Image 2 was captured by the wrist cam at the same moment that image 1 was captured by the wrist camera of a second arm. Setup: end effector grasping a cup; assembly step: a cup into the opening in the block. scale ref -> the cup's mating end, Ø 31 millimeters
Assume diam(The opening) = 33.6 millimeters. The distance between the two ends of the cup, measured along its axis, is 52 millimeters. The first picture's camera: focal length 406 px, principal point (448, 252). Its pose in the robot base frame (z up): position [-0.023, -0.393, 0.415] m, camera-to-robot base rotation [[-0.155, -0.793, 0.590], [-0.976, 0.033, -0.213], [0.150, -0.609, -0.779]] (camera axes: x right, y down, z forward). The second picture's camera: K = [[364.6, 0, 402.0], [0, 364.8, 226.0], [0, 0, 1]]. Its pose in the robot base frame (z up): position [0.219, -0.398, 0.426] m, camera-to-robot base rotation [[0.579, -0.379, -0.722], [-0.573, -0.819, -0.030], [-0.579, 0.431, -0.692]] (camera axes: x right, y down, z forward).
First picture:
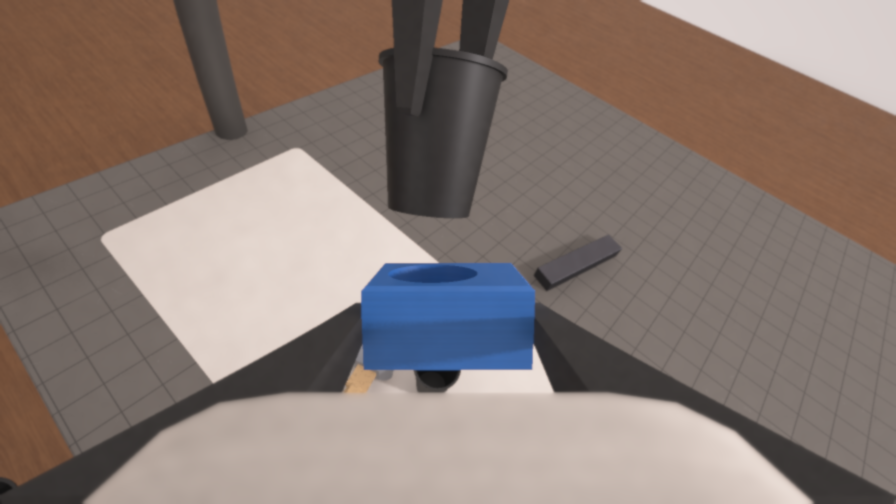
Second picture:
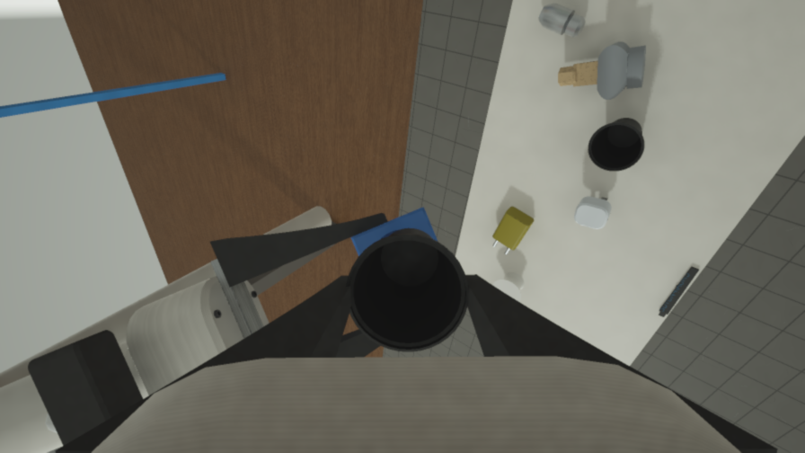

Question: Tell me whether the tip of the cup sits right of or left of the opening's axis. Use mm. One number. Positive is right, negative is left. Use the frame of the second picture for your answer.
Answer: 4

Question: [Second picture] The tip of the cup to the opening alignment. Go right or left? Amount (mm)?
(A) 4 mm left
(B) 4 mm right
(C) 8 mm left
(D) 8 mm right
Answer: A

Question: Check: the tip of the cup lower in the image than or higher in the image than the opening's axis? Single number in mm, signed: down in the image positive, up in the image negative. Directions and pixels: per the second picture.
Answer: -4

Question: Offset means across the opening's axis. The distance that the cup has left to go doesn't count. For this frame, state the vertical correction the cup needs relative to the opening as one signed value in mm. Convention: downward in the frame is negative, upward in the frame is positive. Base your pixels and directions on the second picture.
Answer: -4 mm

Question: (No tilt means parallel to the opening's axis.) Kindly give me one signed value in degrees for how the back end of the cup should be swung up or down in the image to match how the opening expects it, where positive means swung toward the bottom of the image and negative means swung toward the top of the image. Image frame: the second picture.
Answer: -7°
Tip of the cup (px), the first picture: (428, 211)
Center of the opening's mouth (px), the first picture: (433, 272)
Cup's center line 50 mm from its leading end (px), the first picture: (443, 71)
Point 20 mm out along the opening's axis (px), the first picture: (432, 219)
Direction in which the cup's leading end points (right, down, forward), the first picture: [-0.11, 0.97, 0.22]
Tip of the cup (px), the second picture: (409, 258)
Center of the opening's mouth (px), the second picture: (402, 258)
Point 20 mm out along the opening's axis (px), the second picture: (401, 264)
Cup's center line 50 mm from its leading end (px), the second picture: (407, 293)
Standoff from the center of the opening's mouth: 23 mm
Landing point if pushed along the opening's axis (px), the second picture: (409, 252)
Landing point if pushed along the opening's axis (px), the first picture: (429, 270)

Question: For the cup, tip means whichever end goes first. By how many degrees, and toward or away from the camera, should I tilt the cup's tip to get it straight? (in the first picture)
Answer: 4 degrees, toward the camera.

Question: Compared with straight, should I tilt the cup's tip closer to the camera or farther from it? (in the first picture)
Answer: Closer to the camera.

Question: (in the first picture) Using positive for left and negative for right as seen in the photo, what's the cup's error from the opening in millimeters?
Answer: +1 mm
